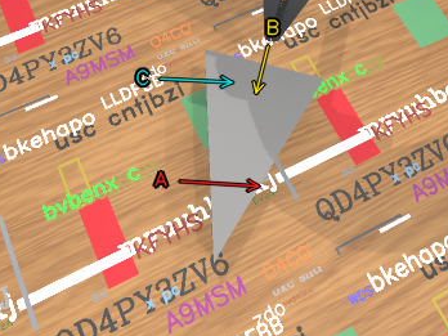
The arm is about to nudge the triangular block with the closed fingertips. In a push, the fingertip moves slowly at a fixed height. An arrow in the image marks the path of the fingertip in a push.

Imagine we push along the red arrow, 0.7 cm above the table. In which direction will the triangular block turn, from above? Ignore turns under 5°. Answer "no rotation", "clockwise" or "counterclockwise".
counterclockwise
